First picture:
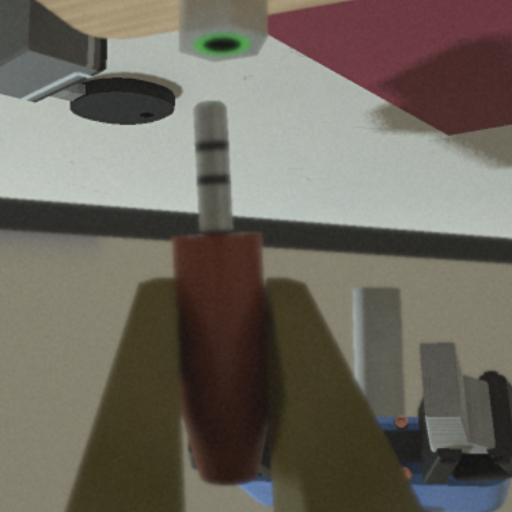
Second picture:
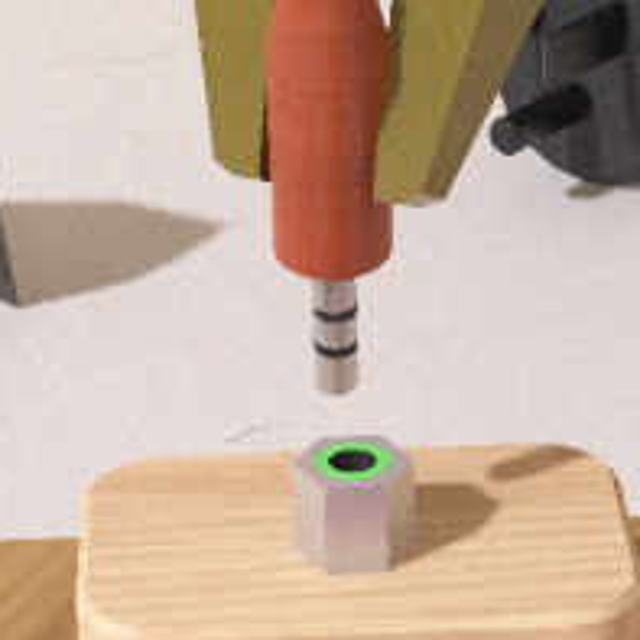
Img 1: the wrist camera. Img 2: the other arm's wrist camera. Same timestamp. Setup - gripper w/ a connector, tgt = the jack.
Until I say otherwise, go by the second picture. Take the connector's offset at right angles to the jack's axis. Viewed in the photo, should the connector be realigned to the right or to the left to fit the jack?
Right
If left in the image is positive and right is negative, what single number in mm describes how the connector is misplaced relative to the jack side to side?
+1.1 mm
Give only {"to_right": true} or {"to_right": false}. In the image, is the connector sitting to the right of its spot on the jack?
{"to_right": false}
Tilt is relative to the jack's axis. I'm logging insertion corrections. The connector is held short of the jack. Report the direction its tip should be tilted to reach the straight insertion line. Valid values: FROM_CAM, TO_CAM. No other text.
TO_CAM
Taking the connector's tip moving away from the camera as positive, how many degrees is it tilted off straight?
10.3°
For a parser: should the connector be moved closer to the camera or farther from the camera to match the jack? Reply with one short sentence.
It should be moved closer to the camera.
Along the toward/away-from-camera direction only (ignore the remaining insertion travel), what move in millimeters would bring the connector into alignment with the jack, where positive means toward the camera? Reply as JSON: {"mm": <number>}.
{"mm": 0.6}
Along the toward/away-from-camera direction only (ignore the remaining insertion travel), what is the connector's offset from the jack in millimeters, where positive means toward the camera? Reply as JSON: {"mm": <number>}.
{"mm": -0.6}
